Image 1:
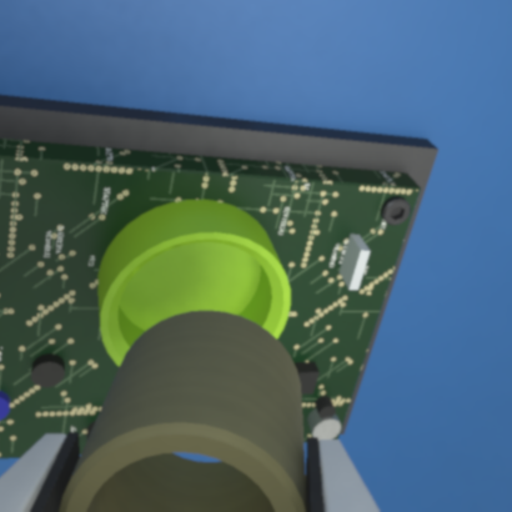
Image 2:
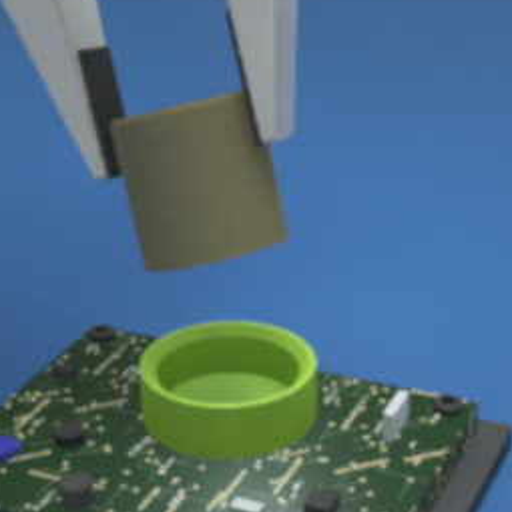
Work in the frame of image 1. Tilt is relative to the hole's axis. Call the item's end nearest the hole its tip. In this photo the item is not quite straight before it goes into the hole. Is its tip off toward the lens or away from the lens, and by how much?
Away from the lens, 16.5°
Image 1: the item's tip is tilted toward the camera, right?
no
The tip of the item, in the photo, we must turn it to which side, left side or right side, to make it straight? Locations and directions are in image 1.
left
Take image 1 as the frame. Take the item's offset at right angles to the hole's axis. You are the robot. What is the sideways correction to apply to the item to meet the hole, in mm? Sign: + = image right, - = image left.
+1.9 mm
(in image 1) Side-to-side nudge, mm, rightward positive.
1.9 mm
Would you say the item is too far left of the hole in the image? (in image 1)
Yes
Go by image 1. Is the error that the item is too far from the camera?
No
